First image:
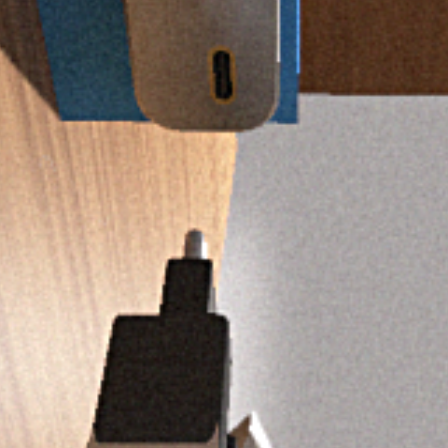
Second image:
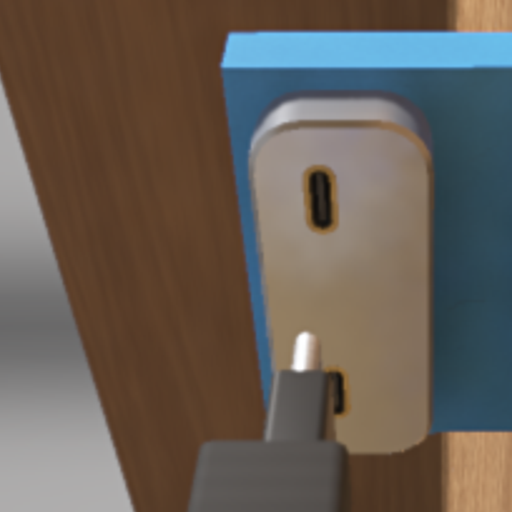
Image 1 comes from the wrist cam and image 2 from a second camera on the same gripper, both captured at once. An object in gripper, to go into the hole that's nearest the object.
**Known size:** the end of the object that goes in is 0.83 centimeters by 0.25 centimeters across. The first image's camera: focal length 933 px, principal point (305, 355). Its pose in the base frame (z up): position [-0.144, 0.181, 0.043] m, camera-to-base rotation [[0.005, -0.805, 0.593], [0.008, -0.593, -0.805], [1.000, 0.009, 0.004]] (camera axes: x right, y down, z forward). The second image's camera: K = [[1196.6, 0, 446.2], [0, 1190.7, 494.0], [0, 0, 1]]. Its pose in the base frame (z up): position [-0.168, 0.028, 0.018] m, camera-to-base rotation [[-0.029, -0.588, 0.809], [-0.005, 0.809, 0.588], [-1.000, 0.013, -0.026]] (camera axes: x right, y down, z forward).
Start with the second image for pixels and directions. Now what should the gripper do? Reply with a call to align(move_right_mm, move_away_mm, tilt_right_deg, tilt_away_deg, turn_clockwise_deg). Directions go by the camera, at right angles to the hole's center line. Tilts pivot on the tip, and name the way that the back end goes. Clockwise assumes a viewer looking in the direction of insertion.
align(-0.4, 4.3, 1, 0, 0)

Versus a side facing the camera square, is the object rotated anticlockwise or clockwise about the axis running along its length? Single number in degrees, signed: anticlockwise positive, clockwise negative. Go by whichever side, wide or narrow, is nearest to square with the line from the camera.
9

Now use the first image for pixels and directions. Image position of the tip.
(196, 253)

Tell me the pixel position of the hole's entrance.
(222, 75)

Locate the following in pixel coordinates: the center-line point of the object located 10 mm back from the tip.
(191, 303)

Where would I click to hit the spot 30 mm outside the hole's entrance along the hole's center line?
(207, 185)

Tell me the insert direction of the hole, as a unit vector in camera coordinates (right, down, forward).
[0.00, -0.71, 0.71]

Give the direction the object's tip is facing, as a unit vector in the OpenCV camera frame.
[-0.01, -0.70, 0.71]

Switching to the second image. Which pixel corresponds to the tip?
(310, 364)

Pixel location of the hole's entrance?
(320, 200)

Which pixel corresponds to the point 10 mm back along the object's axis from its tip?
(303, 428)

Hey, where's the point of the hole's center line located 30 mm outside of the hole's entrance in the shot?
(308, 341)

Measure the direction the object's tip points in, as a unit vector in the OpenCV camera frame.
[-0.01, -0.70, 0.71]

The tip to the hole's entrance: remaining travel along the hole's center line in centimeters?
3.94 cm

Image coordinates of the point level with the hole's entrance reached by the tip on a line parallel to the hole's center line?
(326, 171)

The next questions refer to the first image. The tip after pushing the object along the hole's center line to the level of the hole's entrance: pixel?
(217, 99)

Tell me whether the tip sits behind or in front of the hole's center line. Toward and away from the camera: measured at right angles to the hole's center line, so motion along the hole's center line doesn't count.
Behind
